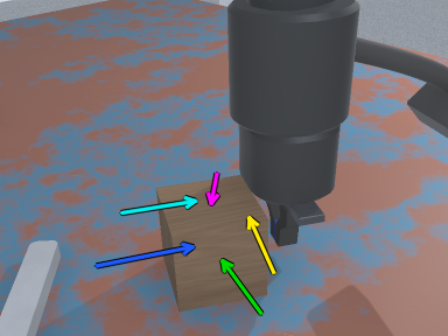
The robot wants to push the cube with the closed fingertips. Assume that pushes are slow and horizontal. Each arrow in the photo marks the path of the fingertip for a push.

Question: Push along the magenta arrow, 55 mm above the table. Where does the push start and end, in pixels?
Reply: From [216, 173] to [211, 203]

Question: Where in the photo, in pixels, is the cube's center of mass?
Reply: [211, 241]

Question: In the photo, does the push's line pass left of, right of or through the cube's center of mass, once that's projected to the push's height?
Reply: Through it

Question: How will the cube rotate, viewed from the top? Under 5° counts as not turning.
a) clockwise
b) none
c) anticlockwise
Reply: b
